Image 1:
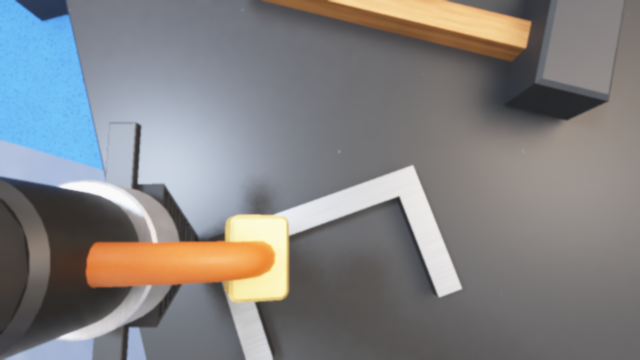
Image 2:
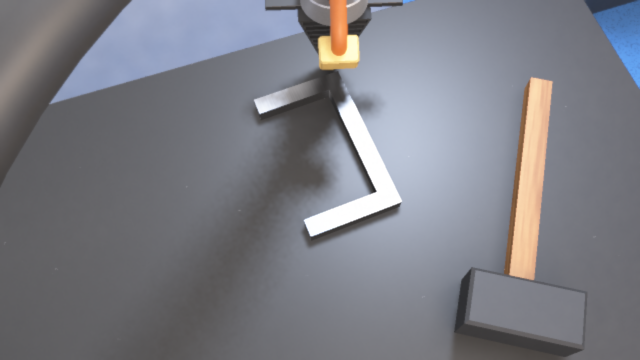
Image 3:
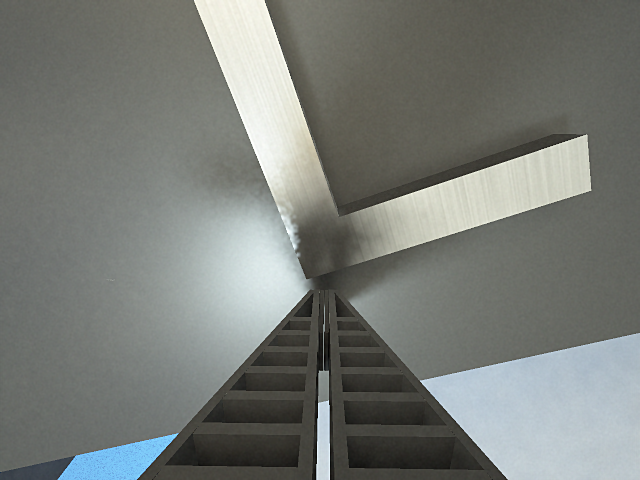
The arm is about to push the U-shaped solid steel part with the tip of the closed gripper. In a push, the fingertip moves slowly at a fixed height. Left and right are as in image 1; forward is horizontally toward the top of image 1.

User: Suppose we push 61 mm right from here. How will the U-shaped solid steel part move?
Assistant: It slides along with almost no turn.
